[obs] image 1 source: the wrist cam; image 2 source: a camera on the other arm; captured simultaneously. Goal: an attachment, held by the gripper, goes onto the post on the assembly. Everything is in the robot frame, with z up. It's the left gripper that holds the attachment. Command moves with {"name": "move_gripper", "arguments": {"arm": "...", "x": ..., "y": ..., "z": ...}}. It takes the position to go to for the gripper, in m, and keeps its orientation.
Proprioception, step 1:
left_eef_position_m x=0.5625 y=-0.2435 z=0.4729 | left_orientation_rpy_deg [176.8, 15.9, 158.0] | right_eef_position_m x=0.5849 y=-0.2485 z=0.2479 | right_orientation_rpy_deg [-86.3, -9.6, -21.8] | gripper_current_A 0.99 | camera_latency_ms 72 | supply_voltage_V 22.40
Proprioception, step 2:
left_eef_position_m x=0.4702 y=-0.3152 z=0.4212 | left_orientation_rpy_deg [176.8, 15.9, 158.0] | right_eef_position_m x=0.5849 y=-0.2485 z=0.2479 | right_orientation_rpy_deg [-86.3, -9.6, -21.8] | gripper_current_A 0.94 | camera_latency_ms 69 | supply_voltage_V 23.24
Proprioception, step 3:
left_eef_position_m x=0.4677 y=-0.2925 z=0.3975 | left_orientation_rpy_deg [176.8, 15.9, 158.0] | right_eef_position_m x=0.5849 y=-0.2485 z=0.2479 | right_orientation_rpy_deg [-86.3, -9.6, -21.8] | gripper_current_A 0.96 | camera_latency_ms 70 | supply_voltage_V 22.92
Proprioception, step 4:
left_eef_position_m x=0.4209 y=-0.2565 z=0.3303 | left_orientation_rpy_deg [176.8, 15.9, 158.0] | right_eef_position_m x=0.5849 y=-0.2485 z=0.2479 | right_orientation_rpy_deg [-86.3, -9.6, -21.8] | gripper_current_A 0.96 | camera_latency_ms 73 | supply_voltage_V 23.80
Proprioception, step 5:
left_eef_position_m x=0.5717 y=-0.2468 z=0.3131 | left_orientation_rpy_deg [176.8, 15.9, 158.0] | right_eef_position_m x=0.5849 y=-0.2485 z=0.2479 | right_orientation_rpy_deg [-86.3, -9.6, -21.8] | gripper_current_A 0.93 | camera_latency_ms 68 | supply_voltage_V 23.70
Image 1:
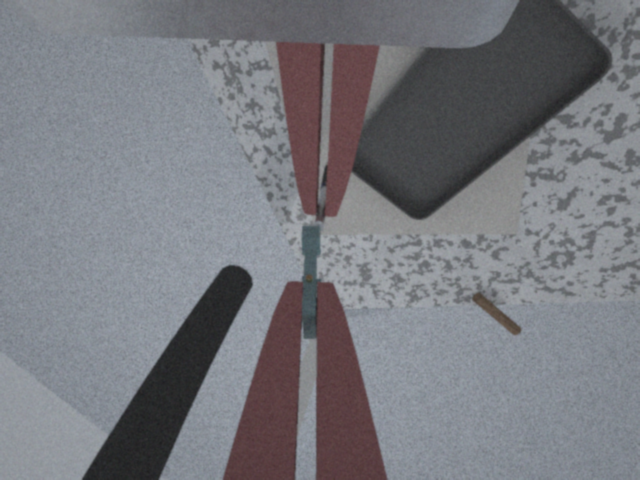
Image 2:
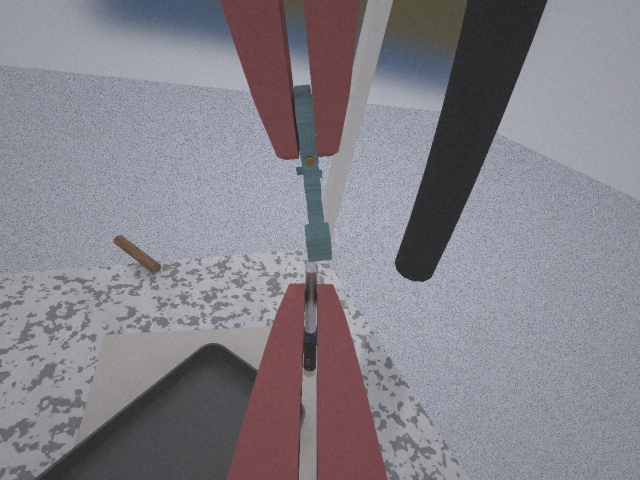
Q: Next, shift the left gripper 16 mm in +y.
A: {"name": "move_gripper", "arguments": {"arm": "left", "x": 0.5717, "y": -0.2308, "z": 0.3131}}
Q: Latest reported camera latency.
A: 68 ms
